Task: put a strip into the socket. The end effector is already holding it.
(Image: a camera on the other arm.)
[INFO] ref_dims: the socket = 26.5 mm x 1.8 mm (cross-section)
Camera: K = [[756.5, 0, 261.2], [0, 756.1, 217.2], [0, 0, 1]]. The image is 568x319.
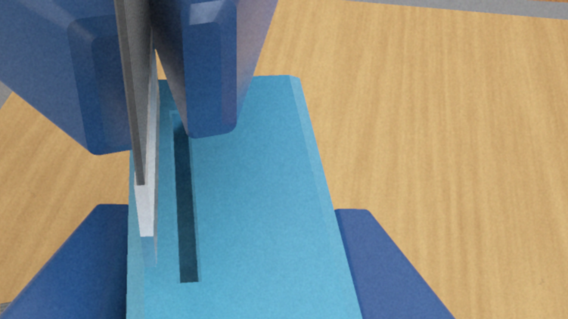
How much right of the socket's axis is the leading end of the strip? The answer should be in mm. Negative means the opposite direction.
-3.1
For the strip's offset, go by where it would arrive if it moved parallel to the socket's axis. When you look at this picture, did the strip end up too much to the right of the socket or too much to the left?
left
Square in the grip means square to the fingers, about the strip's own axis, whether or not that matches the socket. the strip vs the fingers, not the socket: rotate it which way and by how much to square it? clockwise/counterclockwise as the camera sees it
counterclockwise, 12°
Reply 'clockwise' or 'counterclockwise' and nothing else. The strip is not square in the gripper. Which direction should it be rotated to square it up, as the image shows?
counterclockwise
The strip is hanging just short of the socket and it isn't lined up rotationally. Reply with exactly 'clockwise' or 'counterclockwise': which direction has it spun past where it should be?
clockwise
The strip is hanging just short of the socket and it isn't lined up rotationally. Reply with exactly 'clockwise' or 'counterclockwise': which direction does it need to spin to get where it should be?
counterclockwise
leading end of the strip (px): (153, 174)
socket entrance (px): (183, 186)
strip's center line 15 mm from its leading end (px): (140, 47)
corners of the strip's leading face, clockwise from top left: (150, 101), (159, 100), (156, 266), (144, 267)
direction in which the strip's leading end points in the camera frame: [-0.02, 0.72, 0.70]
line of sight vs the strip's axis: 49°
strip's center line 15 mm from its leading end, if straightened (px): (141, 47)
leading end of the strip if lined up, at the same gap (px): (182, 171)
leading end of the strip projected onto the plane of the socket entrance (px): (154, 188)
